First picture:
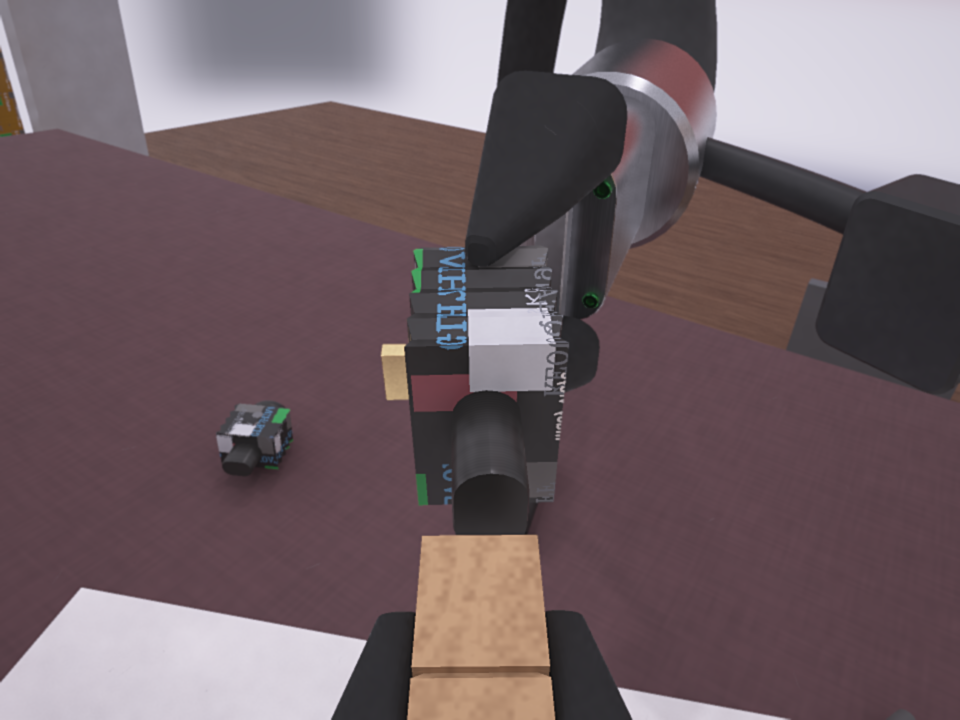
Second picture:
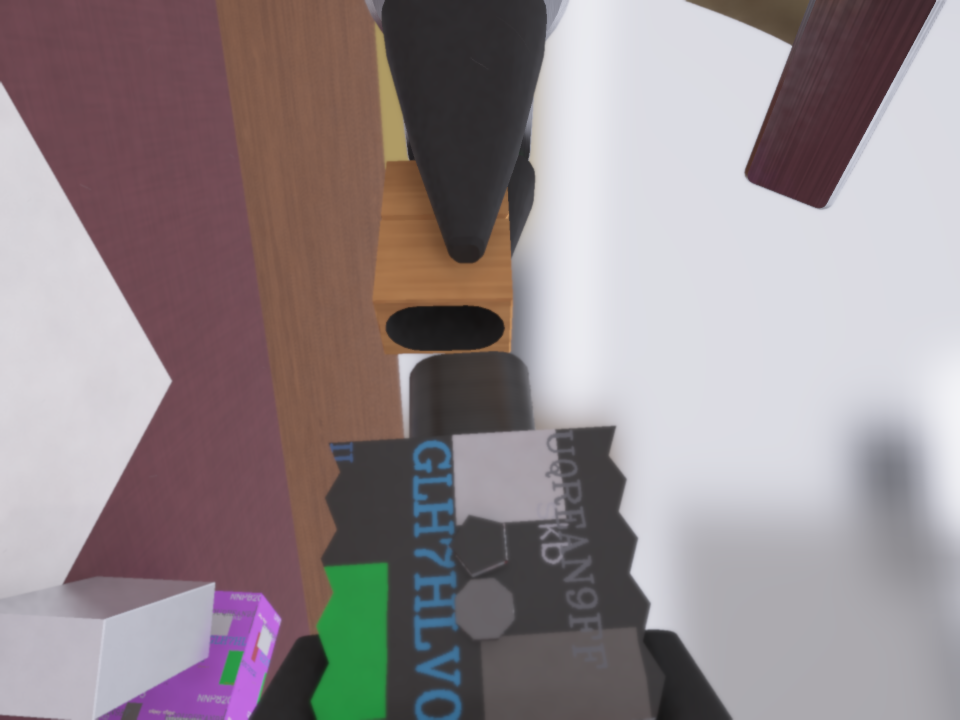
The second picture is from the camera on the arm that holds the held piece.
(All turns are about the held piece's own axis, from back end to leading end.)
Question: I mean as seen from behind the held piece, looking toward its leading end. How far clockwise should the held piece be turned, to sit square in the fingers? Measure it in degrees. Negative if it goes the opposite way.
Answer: 0
